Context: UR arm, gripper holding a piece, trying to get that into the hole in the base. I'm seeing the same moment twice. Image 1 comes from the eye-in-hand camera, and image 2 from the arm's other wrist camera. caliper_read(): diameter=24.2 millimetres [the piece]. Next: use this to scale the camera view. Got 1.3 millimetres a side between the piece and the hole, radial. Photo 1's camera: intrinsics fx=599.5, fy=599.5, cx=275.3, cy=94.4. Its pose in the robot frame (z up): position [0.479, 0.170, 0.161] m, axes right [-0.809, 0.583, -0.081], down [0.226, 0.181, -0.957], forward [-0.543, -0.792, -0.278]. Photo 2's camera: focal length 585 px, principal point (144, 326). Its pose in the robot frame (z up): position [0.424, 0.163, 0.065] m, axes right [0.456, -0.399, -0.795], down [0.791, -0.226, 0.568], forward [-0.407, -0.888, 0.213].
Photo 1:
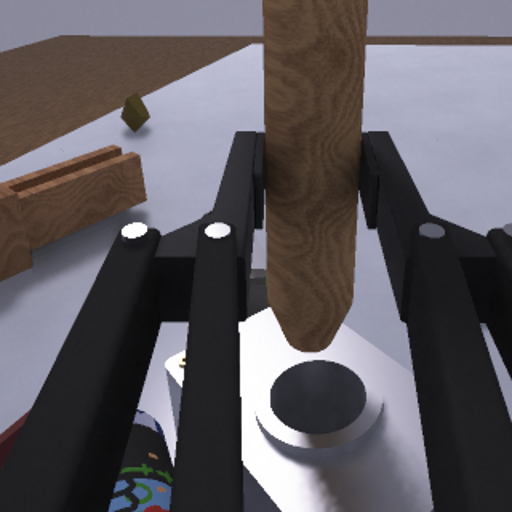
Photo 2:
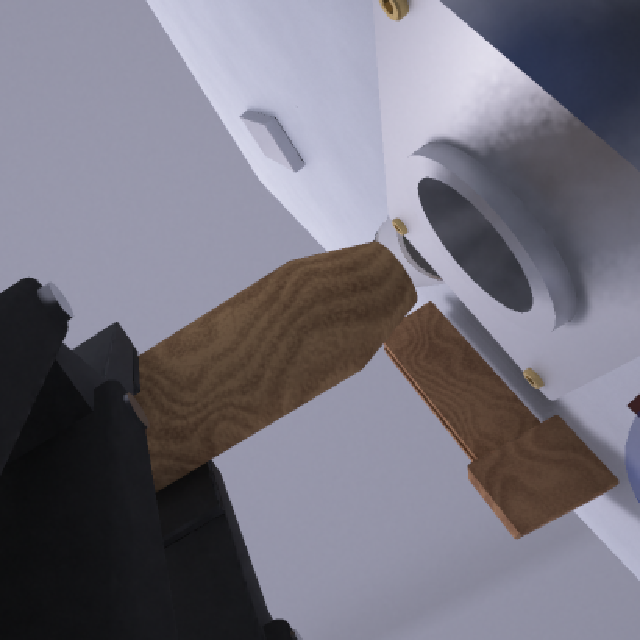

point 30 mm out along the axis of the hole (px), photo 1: (310, 300)
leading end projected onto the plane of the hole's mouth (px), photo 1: (311, 363)
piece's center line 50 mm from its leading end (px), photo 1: (311, 183)
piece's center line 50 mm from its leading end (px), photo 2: (166, 411)
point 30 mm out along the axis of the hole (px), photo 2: (312, 348)
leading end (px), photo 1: (309, 334)
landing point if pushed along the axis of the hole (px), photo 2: (442, 240)
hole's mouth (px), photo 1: (317, 394)
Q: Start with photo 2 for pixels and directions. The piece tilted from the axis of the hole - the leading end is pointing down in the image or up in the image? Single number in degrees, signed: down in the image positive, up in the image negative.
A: 2.0
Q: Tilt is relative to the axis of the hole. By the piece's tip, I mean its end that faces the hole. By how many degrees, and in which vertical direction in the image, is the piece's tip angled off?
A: 2.0° down
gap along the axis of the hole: 10.1 mm
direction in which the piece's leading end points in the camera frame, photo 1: [0.01, 0.93, 0.37]
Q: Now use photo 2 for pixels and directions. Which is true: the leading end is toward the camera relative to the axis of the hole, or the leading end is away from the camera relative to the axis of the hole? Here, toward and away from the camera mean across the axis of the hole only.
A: away
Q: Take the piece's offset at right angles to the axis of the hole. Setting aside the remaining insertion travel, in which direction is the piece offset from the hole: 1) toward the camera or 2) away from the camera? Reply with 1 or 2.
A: 2
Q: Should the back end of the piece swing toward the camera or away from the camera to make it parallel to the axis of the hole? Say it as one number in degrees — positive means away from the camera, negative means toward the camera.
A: 6.5
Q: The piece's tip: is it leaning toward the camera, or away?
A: away
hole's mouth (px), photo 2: (471, 245)
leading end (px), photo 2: (393, 272)
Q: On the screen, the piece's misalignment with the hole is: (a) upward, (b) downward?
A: (a) upward
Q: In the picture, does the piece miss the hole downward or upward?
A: It misses upward in the picture.
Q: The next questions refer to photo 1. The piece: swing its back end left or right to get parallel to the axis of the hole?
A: left
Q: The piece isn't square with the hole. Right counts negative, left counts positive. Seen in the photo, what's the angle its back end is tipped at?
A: -4.3°
